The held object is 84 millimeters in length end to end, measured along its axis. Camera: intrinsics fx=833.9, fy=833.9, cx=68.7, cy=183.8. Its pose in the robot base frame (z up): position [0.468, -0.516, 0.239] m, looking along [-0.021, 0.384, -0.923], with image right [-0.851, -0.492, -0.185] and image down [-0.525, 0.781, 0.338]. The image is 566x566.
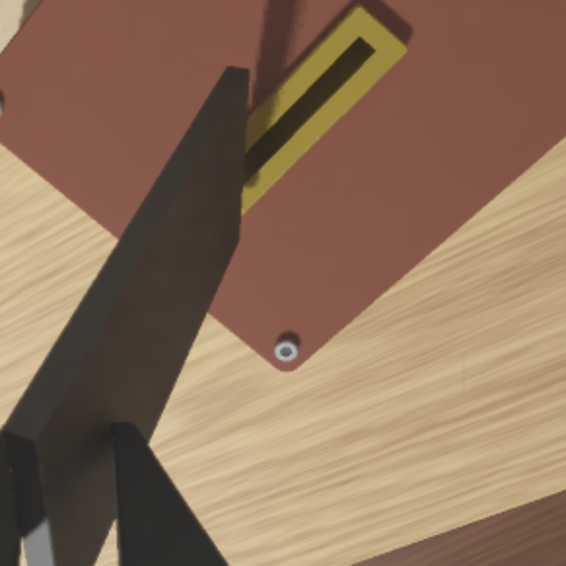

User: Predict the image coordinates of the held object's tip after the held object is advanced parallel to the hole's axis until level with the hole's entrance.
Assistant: (234, 141)

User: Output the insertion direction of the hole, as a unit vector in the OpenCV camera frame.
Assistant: [0.19, -0.34, 0.92]

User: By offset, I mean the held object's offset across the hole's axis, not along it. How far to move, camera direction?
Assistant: 3 mm toward the camera.

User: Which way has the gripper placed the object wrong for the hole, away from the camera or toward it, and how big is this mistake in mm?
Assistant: Away from the camera, 3 mm.

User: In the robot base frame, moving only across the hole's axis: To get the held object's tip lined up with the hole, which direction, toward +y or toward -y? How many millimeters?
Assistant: -y, 10 mm

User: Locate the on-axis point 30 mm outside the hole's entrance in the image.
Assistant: (306, 167)

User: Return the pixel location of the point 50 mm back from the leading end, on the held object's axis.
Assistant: (140, 340)

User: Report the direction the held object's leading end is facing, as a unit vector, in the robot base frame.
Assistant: [-0.08, -0.35, -0.93]

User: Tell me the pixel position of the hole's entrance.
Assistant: (294, 118)

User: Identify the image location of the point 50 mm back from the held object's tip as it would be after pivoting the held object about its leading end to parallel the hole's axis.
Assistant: (233, 274)

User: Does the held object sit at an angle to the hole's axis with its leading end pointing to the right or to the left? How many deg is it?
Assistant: Right, 17 degrees

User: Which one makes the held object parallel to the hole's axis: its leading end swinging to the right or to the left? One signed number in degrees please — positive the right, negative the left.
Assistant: -17

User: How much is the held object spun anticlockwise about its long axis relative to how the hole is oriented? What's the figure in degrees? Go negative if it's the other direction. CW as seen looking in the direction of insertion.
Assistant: 37

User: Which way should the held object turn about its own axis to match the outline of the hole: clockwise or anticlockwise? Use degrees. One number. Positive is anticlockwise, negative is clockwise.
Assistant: -37

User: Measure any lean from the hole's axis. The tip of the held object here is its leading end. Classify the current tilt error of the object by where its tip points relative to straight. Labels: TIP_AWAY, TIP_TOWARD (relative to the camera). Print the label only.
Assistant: TIP_TOWARD

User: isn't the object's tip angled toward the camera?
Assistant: yes

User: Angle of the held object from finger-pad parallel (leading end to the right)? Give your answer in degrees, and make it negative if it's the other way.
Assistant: 25

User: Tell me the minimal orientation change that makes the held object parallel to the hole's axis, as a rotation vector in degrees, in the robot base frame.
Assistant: [21, -5, 0]

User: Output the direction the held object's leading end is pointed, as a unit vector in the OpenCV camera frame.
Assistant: [0.42, -0.55, 0.73]
